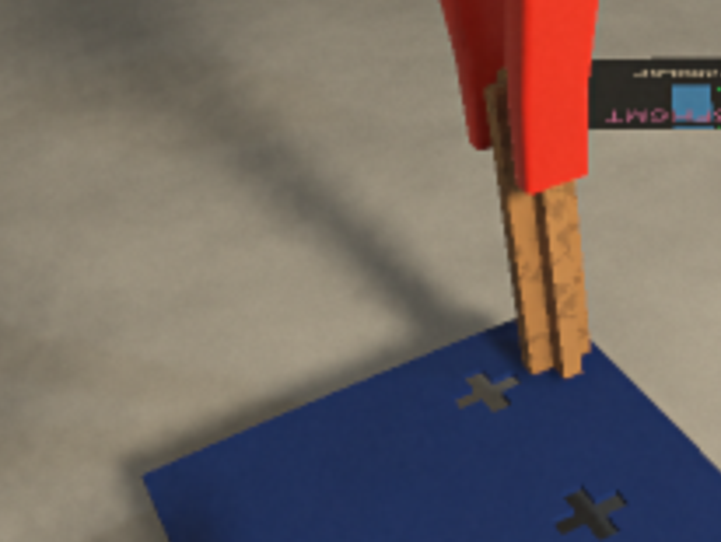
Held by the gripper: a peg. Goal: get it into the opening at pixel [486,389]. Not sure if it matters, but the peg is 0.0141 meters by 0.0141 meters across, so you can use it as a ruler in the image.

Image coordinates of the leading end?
(557, 360)
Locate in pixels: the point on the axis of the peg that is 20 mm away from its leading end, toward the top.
(548, 284)
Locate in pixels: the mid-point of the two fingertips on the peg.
(526, 157)
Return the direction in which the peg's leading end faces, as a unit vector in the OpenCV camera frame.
[0.11, 0.67, 0.74]
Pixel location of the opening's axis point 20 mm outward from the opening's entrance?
(476, 313)
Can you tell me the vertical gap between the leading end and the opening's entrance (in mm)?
1.3
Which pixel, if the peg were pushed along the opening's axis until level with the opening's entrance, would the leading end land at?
(557, 365)
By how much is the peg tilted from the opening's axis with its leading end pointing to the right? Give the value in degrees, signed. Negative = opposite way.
1
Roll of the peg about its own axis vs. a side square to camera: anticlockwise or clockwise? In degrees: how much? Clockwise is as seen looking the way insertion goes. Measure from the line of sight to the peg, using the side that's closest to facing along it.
25 degrees anticlockwise
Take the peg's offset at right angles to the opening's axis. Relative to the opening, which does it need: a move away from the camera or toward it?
toward
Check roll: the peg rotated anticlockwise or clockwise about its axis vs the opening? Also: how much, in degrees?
1 degree clockwise
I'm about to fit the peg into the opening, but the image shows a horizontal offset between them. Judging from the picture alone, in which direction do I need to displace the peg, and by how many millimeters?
Left, 15.4 mm.
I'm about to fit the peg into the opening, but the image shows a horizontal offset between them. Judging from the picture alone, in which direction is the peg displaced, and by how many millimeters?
Right, 15.4 mm.
